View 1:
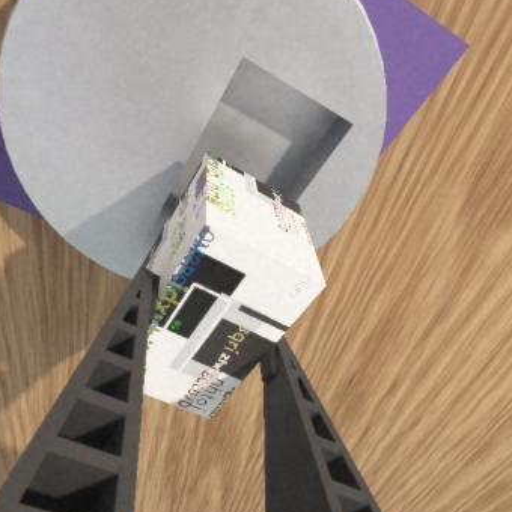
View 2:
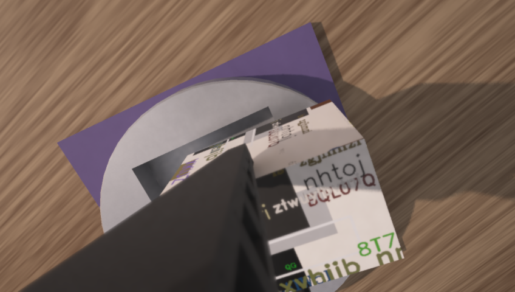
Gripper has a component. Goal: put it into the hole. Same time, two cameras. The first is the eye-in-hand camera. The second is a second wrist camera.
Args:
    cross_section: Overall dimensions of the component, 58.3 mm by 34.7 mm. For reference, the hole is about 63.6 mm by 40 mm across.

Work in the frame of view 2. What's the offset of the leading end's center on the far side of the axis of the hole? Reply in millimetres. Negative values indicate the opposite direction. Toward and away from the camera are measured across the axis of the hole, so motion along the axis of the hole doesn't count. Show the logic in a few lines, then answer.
View 2: leading end at x=273, y=167, hole at x=219, y=178
View 1: leading end at x=208, y=248, hole at x=245, y=177
Let g be the gap along the axis, d the offset away from view 2's camera, and s the offset to the right in view 2
s ≈ 21.9 mm
In view 2 it looks -8.1 mm out along the axis: 0.38 g + 0.91 d - 0.18 s = -8.1
In view 1 it looks 22.7 mm out along the axis: 0.45 g - 0.76 d + 0.47 s = 22.7
Solving: g = 11.6 mm, d = -9.4 mm
=> -9.4
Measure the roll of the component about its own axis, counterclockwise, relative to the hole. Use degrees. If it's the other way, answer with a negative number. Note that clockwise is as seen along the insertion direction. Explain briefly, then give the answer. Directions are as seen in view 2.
Across its leading end, its midline runs from x=206, y=192 to x=344, y=141
Matched to the hole, that would run from x=207, y=194 to x=343, y=139
So it's rolled about 2° clockwise
=> -2
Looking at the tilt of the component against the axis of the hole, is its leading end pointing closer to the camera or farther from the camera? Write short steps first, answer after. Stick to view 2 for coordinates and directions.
If it were straight, the component would be seen about 20° from end-on
It's seen about 22° from end-on
Its tail end leans 22 - 20 = 2° farther from the camera, so its leading end points closer to the camera
=> Closer
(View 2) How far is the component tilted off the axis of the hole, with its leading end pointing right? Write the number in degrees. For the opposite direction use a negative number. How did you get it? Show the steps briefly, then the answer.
Leading end at x=273, y=167
30 mm back along its center line: x=273, y=205
If it were straight, that would be at x=280, y=201
The difference has a component of 7.3 px left
At about 3.25 px/mm, that's 7.3 / 3.25 = 2.2 mm
Its tail end leans asin(2.2 / 30) = 4° that way, so its leading end points right
=> 4
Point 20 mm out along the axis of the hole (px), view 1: x=246, y=207
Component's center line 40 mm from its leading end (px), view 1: x=208, y=318
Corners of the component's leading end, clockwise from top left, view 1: x=207, y=151, x=299, y=203, x=210, y=324, x=128, y=287
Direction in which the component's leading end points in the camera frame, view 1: [0.00, -0.61, 0.79]
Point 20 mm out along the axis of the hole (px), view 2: x=215, y=198
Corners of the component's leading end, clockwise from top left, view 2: x=187, y=155, x=329, y=99, x=358, y=180, x=224, y=227
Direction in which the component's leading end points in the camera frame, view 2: [0.04, -0.32, 0.95]
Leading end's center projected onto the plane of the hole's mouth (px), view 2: x=271, y=158
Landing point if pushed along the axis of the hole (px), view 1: x=210, y=229
